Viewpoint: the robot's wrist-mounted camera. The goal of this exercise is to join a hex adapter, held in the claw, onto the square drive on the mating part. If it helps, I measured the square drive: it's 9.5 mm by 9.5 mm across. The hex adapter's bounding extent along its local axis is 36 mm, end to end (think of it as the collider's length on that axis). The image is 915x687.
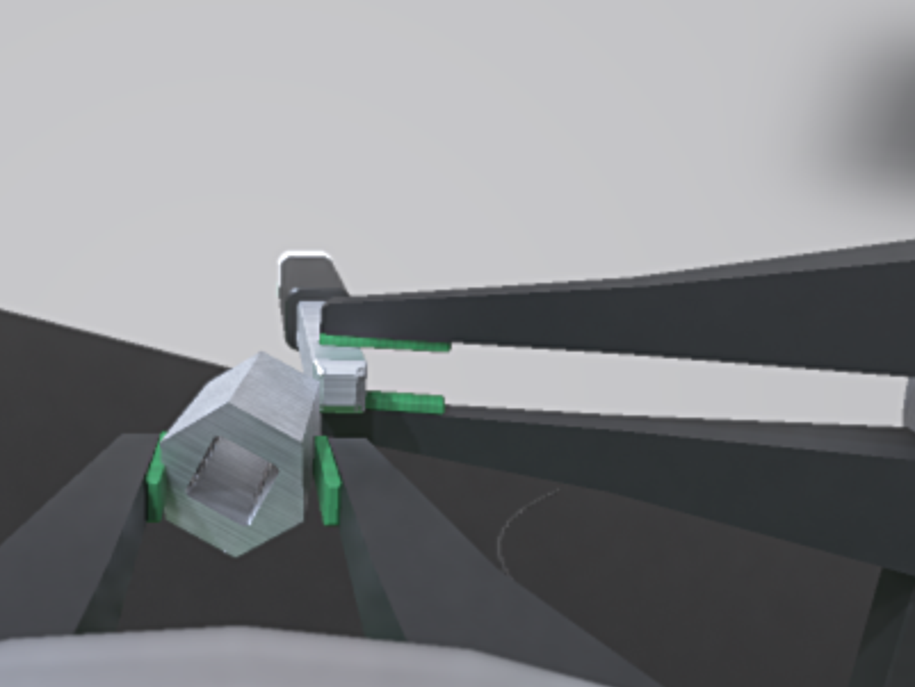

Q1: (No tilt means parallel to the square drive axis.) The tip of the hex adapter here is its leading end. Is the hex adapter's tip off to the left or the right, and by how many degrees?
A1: The right, 7°
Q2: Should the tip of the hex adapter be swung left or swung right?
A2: It should be swung left.
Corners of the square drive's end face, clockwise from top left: [318, 367], [364, 368], [361, 411], [316, 410]
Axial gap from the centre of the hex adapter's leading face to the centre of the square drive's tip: 0.0017 m
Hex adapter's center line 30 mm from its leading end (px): [238, 467]
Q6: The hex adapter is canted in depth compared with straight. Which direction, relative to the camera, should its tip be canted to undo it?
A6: Toward the camera
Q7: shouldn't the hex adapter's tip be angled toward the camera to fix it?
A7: yes
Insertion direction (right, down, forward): [0.02, -0.33, 0.94]
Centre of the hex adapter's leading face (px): [264, 413]
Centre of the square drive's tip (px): [340, 390]
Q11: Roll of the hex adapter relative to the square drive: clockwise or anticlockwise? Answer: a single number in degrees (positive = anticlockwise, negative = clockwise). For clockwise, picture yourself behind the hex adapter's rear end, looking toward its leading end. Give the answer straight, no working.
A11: -26
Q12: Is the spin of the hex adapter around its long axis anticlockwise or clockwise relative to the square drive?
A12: Clockwise
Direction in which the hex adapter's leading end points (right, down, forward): [0.15, -0.27, 0.95]
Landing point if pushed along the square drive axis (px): [264, 410]
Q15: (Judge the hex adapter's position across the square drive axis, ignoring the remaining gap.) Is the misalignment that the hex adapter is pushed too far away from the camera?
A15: Yes
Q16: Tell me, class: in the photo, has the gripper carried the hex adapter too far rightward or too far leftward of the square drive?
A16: It has carried it too far leftward.
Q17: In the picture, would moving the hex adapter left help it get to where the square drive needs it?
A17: No
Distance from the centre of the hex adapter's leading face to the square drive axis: 0.0135 m
